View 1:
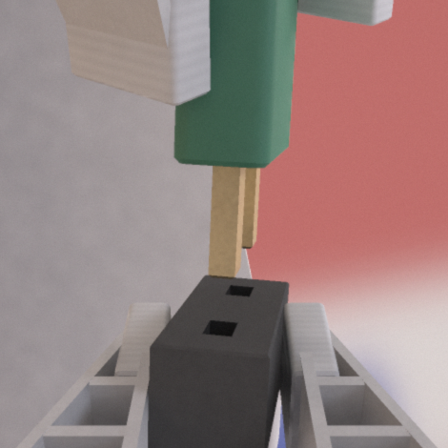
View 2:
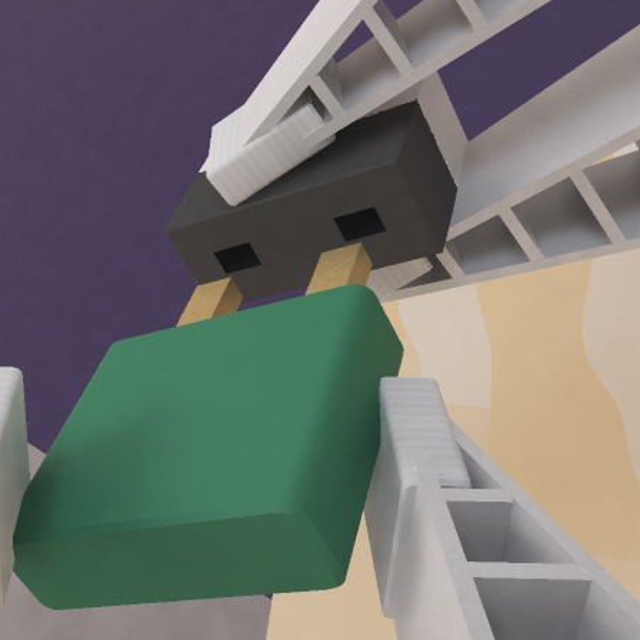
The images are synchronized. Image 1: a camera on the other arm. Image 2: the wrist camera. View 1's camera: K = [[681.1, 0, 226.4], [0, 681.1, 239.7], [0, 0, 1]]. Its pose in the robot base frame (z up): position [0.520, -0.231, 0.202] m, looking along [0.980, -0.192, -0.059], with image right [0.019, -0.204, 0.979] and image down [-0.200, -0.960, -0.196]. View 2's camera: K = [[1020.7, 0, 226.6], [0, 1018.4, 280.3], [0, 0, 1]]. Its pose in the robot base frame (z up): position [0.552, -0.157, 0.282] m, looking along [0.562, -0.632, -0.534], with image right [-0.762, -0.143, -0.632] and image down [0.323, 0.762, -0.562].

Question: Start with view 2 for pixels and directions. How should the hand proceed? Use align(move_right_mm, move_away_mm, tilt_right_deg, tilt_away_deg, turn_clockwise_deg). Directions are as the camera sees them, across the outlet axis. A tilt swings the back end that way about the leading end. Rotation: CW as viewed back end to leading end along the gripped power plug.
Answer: align(0.1, 0.2, 0, 0, 0)

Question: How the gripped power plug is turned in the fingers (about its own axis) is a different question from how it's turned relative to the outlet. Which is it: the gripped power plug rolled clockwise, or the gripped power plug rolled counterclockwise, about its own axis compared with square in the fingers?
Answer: Counterclockwise
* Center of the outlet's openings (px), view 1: [231, 307]
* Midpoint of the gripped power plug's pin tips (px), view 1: [234, 258]
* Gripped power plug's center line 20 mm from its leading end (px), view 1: [240, 138]
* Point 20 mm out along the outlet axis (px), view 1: [236, 191]
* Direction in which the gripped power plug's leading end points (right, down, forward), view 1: [-0.05, 0.98, 0.20]
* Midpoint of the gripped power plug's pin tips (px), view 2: [282, 273]
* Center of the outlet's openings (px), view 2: [296, 242]
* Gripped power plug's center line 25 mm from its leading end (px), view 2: [233, 386]
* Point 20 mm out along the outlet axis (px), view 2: [261, 322]
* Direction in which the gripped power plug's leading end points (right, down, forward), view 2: [0.30, -0.60, 0.74]
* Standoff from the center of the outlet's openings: 9 mm
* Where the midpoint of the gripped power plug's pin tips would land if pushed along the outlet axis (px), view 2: [296, 240]
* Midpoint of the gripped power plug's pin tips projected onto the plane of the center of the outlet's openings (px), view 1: [232, 308]

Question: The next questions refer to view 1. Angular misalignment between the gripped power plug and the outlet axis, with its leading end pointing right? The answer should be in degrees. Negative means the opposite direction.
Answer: 0
